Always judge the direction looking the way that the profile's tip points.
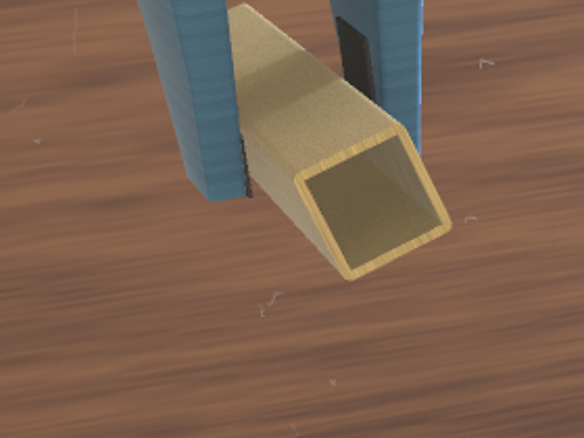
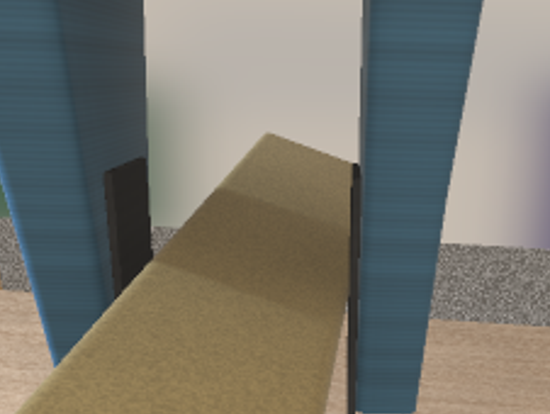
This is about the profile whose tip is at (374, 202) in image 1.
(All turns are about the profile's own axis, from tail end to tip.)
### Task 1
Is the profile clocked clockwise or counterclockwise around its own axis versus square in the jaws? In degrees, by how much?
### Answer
Clockwise, 17°
